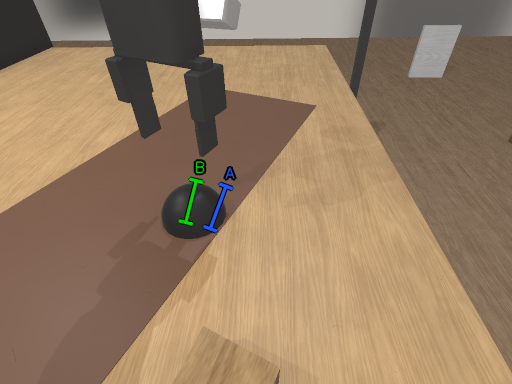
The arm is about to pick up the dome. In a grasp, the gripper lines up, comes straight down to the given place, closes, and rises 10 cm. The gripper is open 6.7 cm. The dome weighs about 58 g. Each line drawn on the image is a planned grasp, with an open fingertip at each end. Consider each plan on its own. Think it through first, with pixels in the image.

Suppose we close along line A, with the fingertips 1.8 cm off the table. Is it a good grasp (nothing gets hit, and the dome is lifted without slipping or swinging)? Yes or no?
Open fingertips: (210, 228) and (225, 186)
Way in: clear.
The fingers overlap it by 1.3 cm from their tips.
They meet a corner or a slope.
That's too steep for friction to hold.
Answer: No

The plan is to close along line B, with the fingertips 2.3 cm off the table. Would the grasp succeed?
Open fingertips: (196, 180) and (185, 222)
Way in: clear.
The fingers overlap it by 1.3 cm from their tips.
They meet a corner or a slope.
That's too steep for friction to hold.
Answer: No
